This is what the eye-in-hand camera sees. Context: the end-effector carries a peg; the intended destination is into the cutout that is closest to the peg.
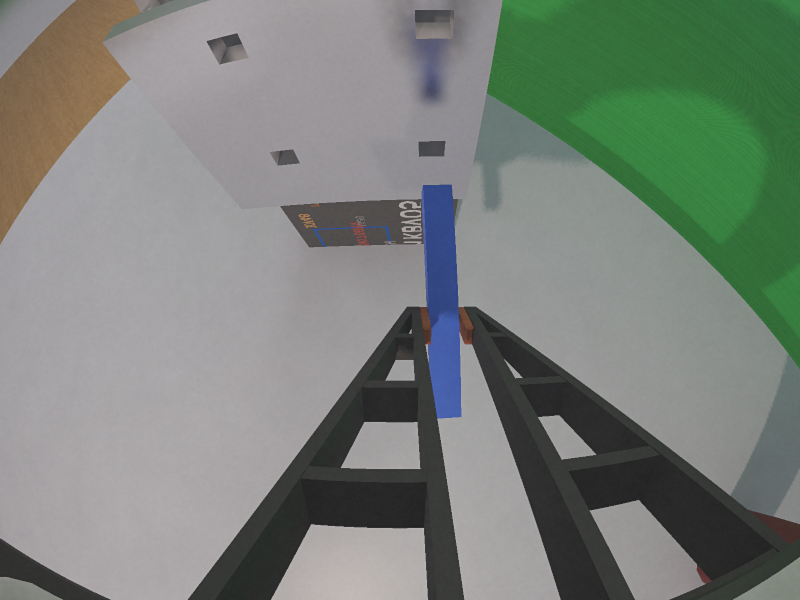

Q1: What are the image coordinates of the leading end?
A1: [436, 189]

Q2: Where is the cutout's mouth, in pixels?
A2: [431, 149]

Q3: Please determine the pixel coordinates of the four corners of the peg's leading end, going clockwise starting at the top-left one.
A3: [422, 185], [451, 184], [448, 192], [421, 193]

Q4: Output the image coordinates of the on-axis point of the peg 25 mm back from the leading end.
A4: [440, 268]

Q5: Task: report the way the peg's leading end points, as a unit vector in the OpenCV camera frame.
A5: [-0.04, -1.00, 0.01]

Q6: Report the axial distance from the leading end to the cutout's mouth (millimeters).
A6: 21.3

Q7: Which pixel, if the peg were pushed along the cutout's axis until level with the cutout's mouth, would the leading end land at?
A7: [433, 136]

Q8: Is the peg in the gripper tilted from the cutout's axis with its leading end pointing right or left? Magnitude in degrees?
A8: 1° left

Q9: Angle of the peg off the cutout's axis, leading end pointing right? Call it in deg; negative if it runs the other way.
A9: -1

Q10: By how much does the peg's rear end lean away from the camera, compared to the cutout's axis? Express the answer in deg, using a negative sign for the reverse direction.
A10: 14

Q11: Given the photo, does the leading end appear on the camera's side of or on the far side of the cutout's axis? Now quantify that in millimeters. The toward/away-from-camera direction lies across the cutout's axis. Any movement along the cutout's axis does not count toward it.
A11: 7.5 mm to the camera's side

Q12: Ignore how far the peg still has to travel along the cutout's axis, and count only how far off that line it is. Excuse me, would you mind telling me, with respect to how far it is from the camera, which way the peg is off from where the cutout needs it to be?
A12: Too near the camera

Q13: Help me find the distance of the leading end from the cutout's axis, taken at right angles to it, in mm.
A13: 7.5

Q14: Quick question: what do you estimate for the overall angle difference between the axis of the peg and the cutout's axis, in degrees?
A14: 14
